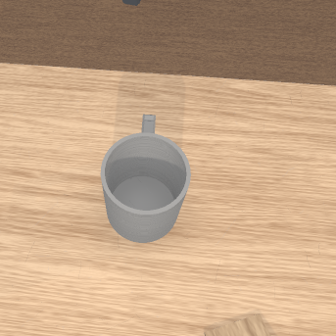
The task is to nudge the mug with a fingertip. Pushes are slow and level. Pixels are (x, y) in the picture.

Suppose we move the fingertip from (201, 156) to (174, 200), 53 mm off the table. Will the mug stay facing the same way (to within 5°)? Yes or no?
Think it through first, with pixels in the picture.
In the picture, it goes mostly down.
The center of mass is at (143, 187). Projected to the push's height, it's at (144, 181).
The push's line passes right of the center of mass.
Pushing down, right of the center of mass, turns it clockwise.
Answer: No
